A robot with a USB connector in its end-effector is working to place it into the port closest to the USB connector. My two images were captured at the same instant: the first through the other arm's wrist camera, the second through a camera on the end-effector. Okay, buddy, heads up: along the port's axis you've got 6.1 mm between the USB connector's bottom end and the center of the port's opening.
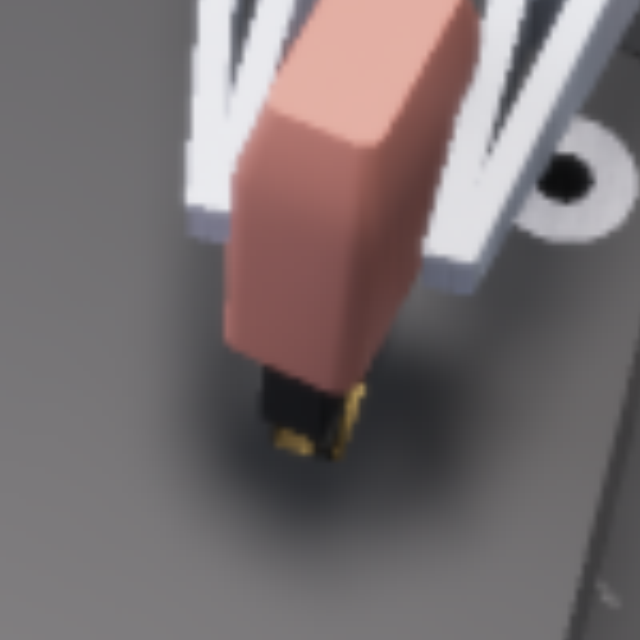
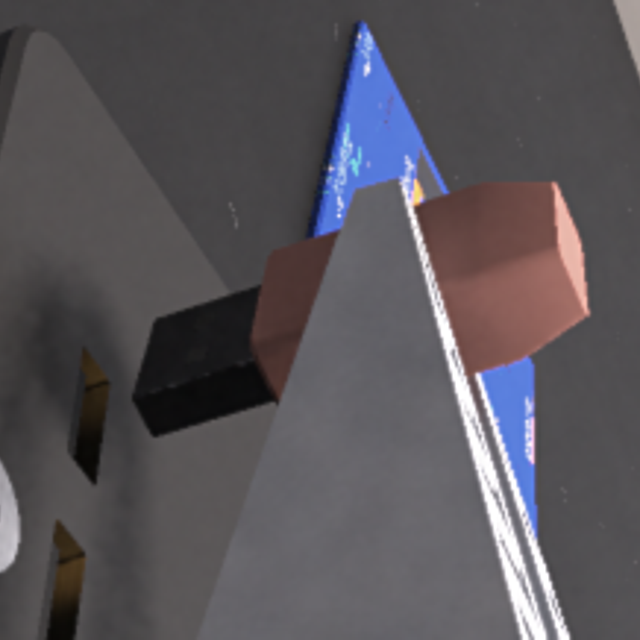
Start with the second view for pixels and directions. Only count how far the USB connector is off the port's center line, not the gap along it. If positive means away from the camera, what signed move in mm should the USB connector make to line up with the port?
-2 mm
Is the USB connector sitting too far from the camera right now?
Yes
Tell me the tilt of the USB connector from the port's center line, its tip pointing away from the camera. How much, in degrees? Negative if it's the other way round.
-1
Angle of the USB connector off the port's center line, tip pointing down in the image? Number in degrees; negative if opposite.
-2
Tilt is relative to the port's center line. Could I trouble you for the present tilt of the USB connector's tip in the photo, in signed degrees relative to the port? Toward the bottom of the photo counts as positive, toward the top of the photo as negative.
-2°
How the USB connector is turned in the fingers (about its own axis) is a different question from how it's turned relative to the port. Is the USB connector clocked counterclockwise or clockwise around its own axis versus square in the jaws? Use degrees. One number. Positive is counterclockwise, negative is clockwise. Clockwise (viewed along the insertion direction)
-11
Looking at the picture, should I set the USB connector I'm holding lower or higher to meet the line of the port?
lower
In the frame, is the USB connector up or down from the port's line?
It's up from the line in the frame.
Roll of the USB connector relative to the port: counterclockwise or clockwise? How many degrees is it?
11° clockwise
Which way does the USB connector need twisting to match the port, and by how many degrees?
Counterclockwise, 11°
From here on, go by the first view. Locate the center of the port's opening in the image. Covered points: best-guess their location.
(327, 373)
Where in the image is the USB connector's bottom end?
(328, 358)
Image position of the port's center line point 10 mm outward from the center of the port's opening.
(342, 306)
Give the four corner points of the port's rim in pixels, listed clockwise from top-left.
(315, 285), (386, 304), (340, 463), (268, 443)
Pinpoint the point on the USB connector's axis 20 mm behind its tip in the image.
(346, 208)
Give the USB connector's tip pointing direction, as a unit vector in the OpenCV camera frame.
[0.09, 0.45, 0.89]
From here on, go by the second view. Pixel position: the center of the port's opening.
(89, 414)
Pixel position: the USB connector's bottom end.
(152, 377)
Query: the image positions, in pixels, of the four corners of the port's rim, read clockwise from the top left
(83, 345), (110, 381), (95, 488), (66, 451)
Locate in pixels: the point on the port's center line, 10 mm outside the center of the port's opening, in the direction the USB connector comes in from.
(190, 379)
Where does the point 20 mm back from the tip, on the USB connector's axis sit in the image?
(365, 310)
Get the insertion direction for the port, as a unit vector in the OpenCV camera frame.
[-0.89, 0.37, 0.26]
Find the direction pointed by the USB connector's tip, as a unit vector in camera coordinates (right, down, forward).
[-0.91, 0.34, 0.24]
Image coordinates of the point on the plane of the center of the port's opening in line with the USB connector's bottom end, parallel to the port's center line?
(92, 398)
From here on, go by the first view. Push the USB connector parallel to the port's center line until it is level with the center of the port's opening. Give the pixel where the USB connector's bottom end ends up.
(320, 397)
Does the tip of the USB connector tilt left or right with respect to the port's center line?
Right
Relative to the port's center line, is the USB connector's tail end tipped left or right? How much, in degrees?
2° left
